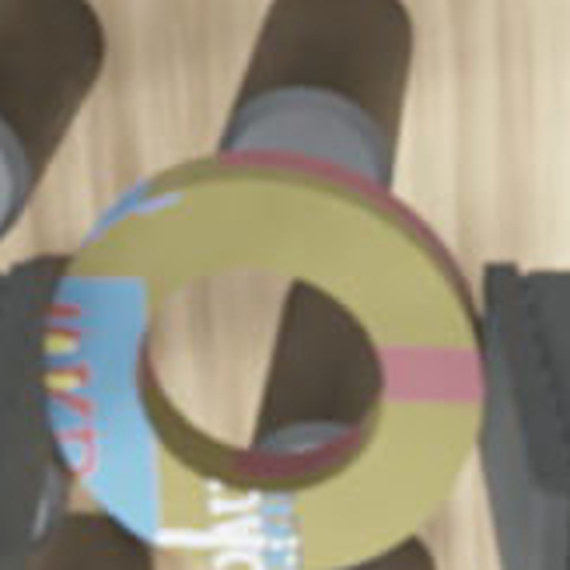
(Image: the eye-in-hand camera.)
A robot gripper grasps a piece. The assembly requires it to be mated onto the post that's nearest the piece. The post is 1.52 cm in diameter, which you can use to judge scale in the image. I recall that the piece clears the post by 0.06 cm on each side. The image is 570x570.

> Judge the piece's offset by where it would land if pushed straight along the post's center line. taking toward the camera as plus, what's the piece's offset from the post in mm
+2.5 mm

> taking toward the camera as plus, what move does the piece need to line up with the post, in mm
-2.5 mm

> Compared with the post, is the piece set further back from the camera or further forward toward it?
Further forward
